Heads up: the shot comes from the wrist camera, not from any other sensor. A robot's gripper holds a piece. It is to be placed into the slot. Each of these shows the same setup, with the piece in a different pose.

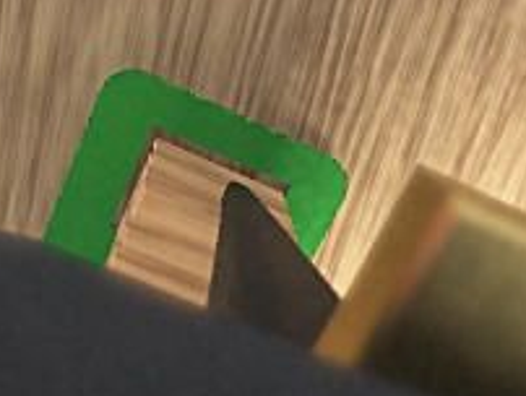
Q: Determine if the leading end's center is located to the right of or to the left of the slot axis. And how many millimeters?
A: right, 0.1 mm
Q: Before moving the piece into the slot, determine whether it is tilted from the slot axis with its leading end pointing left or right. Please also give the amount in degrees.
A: 0°
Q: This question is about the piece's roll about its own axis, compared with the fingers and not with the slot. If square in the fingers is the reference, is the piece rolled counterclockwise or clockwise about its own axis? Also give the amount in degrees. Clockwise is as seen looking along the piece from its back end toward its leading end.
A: 0°
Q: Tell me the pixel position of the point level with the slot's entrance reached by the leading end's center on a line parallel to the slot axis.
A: (200, 209)
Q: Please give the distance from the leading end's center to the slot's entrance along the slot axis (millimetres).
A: 0.2 mm

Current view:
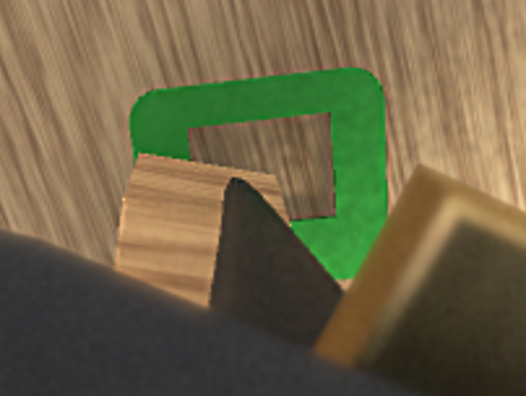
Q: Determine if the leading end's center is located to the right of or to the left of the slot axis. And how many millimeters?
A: left, 14.9 mm
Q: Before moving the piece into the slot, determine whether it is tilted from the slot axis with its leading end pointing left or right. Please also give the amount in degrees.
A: 0°
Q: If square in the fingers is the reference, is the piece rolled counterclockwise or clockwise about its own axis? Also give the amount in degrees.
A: counterclockwise, 15°
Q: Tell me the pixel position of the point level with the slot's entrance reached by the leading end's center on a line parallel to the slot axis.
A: (200, 198)
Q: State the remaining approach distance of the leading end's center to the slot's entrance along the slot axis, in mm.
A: Unclear from nearly end-on: roughly 1 to 21 mm. A look from the side would settle it.

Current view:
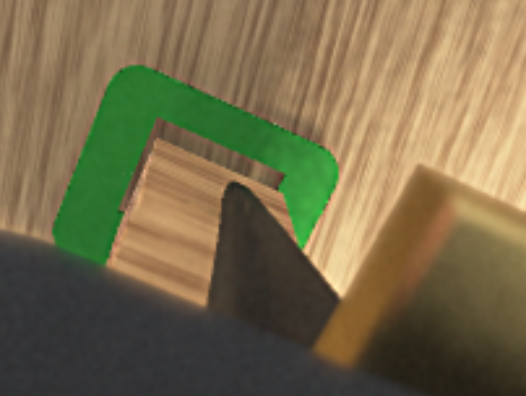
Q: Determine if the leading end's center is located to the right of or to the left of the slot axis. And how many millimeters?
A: 0.0 mm
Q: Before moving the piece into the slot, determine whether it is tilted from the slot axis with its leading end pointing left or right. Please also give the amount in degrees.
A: 0°
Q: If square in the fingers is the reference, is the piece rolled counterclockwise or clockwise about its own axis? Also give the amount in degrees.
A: 0°
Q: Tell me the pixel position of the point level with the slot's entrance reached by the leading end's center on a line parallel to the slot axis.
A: (200, 193)
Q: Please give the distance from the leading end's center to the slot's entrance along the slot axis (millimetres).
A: 13.4 mm

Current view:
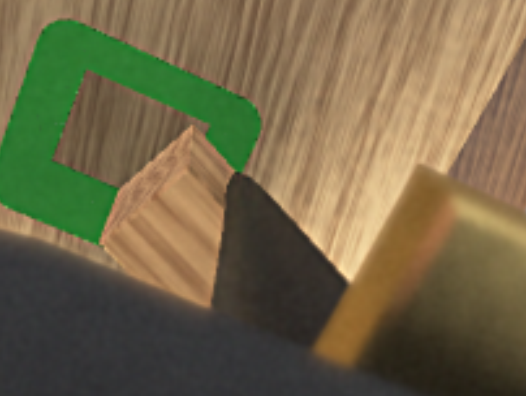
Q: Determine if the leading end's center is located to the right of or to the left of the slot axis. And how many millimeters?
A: right, 18.3 mm
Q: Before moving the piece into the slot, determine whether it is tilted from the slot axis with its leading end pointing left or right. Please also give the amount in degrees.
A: 0°
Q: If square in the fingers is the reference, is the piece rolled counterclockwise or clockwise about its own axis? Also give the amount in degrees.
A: clockwise, 24°
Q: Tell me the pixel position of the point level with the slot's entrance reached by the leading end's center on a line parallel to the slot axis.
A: (202, 175)
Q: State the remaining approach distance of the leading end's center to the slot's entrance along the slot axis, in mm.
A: Unclear from nearly end-on: roughly 16 to 38 mm. A look from the side would settle it.

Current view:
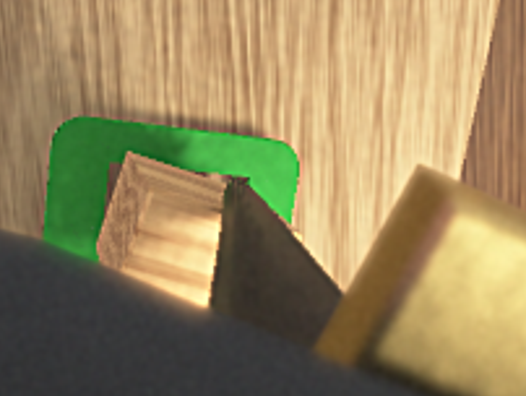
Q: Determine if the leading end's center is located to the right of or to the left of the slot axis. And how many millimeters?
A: left, 1.2 mm
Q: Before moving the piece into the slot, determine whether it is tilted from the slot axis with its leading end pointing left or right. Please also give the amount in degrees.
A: right, 2°
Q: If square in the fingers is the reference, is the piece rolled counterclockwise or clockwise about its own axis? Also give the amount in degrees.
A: counterclockwise, 3°
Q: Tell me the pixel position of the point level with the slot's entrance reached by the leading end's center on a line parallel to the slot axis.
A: (169, 212)
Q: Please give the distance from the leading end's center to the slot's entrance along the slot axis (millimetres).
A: 7.0 mm
